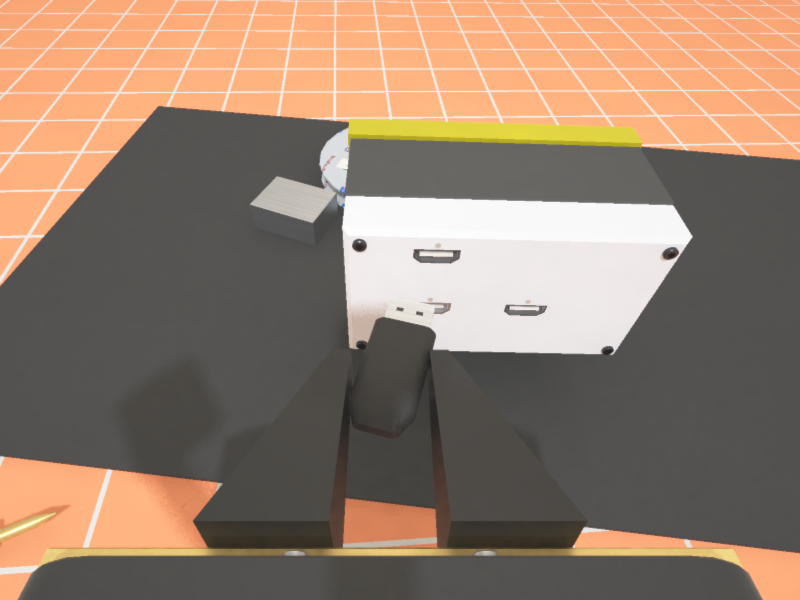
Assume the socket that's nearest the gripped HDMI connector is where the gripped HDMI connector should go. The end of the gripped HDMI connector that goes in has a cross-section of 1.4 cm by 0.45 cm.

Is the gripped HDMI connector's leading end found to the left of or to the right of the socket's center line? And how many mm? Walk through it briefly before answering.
Tip at (413, 304), socket at (436, 256)
Gap along the axis ≈ 19.8 mm
Pushed straight in, it lands at (411, 260)
Its miss has a component of 25.2 px left
Scale that way ≈ 2.95 px/mm
Offset = 25.2 / 2.95 = 8.5 mm
Answer: 8.5 mm left
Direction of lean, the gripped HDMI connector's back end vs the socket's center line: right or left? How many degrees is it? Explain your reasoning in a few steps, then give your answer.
Tip at (413, 304)
30 mm back along its center line: (387, 389)
If it were straight, that would be at (415, 388)
The difference has a component of 29.2 px left
At about 3.61 px/mm, that's 29.2 / 3.61 = 8.1 mm
Its back end leans asin(8.1 / 30) = 16° that way, so its tip points right
Answer: 16° left
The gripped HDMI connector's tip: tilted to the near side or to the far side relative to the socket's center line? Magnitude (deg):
4° to the near side
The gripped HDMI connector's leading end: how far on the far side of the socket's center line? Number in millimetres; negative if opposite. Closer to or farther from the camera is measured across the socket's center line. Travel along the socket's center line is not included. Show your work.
Tip at (413, 304), socket at (436, 256)
Gap along the axis ≈ 19.8 mm
Pushed straight in, it lands at (411, 260)
Its miss has a component of 2.3 px to the far side
Scale that way ≈ 2.11 px/mm
Offset = 2.3 / 2.11 = 1.1 mm
Answer: 1.1
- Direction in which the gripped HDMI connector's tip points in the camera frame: [0.27, -0.79, 0.56]
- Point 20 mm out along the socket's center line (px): (440, 301)
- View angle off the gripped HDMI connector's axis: 56°
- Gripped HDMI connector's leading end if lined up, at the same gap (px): (440, 300)
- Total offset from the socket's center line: 8.6 mm
